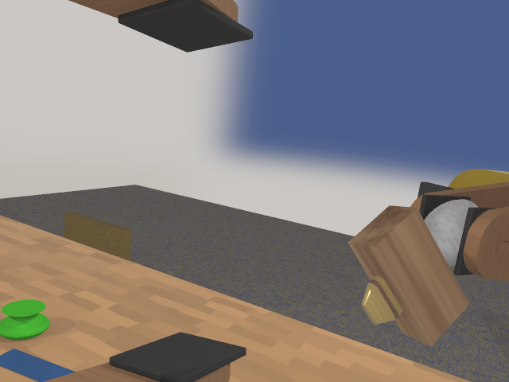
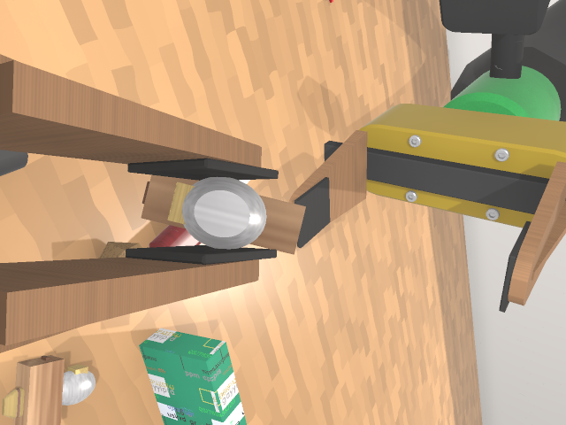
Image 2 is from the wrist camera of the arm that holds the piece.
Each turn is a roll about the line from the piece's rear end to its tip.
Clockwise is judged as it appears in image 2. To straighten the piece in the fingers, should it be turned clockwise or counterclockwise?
Counterclockwise
